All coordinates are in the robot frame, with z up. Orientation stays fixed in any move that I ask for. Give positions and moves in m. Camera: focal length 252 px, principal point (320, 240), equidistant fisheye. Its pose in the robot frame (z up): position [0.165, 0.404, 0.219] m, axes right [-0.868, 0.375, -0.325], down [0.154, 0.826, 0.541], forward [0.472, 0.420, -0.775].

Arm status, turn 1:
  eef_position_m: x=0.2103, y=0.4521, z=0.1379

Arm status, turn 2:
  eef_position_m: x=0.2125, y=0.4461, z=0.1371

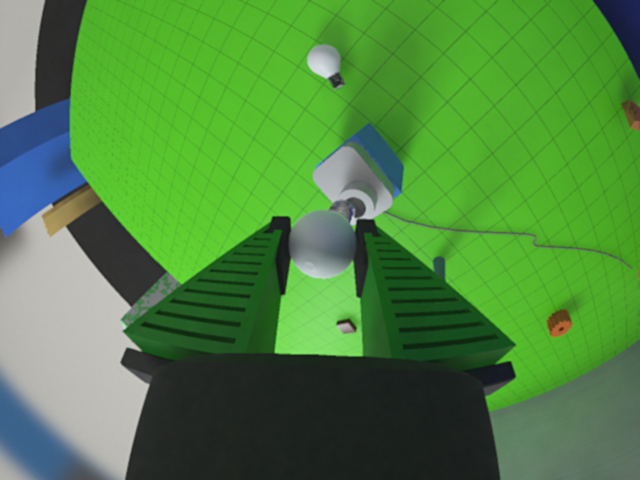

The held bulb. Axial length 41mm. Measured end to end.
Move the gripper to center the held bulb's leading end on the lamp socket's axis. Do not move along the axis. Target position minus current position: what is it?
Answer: x=0.0021, y=0.0087, z=0.0000
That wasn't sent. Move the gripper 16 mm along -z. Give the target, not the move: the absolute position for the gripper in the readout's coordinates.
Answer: x=0.2125, y=0.4461, z=0.1211
